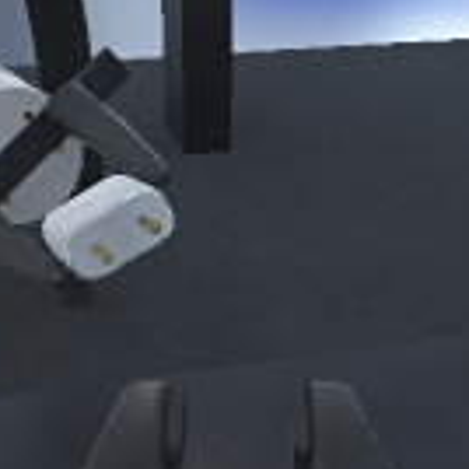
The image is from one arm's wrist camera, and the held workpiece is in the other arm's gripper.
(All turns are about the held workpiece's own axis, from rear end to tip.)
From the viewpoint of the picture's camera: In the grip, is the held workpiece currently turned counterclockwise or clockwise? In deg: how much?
Clockwise, 14 degrees
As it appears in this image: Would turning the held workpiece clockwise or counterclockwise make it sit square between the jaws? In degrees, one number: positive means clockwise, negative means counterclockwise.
-14
